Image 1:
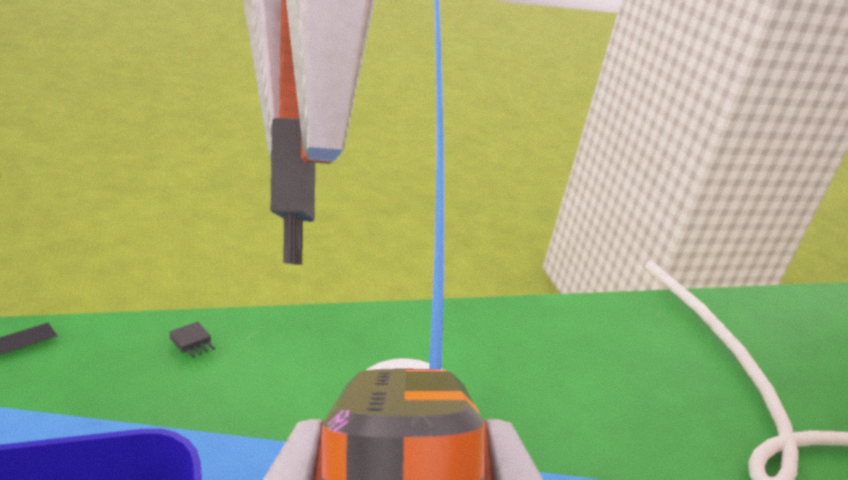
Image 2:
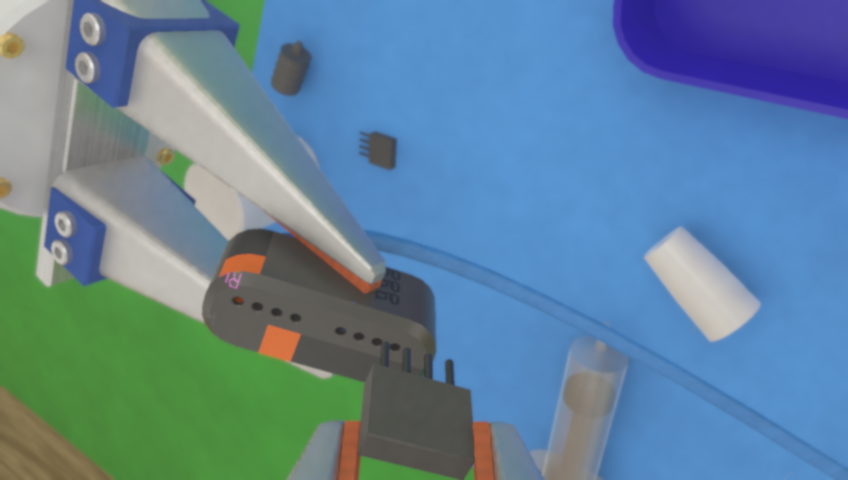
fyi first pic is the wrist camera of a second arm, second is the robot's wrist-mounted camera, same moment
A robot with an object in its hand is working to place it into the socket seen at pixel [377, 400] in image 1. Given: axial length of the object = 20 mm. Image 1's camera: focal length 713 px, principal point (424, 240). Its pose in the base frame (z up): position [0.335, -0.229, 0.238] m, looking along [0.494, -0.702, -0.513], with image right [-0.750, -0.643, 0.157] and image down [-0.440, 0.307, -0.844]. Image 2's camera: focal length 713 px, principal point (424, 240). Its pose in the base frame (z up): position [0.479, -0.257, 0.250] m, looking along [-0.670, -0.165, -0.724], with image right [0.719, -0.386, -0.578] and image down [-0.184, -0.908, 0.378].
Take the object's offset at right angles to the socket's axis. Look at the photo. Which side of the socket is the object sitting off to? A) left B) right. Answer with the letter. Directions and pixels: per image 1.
A
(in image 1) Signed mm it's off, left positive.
11.2 mm
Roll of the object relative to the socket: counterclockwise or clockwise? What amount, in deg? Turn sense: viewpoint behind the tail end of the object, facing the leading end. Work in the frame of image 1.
counterclockwise, 1.1°
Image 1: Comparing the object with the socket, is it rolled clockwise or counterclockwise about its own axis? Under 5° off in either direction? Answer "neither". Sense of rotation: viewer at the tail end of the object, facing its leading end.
neither
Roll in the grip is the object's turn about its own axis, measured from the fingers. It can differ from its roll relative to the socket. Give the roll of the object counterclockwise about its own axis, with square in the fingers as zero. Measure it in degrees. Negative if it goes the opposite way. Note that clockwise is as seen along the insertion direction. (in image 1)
-19.8
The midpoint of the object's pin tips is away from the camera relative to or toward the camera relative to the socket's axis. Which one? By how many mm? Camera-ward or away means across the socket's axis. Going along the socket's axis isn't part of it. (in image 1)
away, 24.9 mm
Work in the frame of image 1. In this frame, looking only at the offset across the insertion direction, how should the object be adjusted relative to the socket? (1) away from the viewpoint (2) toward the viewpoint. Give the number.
2
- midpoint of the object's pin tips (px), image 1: (293, 264)
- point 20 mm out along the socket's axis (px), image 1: (379, 228)
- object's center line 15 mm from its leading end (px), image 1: (294, 164)
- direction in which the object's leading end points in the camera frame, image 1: [-0.01, 1.00, -0.06]
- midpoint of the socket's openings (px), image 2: (266, 310)
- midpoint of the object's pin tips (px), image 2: (417, 353)
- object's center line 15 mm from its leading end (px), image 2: (417, 427)
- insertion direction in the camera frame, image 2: [0.00, -0.54, 0.84]
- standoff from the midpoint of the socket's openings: 16.3 mm
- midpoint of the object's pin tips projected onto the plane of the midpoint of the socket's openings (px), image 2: (418, 290)
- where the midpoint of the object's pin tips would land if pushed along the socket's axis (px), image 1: (291, 373)
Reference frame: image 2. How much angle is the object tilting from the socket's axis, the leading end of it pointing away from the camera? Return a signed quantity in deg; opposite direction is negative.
0.0
